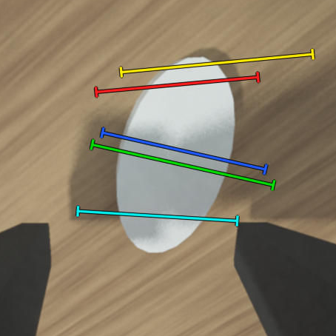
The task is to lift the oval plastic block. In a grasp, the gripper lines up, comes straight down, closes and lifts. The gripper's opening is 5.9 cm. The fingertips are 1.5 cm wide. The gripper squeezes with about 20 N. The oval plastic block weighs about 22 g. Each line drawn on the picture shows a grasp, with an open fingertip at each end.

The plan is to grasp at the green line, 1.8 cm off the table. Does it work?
No
